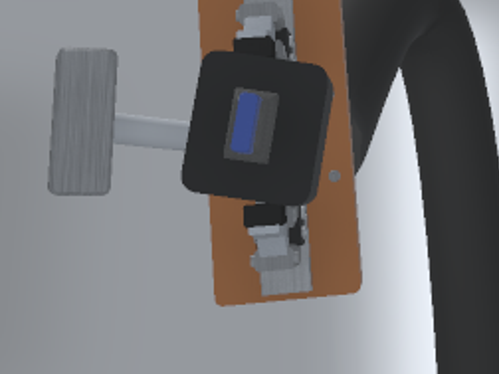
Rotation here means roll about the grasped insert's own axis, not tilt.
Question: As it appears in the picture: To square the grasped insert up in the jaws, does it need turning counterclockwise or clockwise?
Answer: Counterclockwise
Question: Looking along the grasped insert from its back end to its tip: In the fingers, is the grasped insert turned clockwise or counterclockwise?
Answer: Counterclockwise
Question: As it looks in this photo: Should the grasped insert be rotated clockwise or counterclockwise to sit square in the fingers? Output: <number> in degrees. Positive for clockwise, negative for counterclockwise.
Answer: -13
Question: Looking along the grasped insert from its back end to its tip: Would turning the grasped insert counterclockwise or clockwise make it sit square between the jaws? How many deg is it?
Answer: Clockwise, 13°
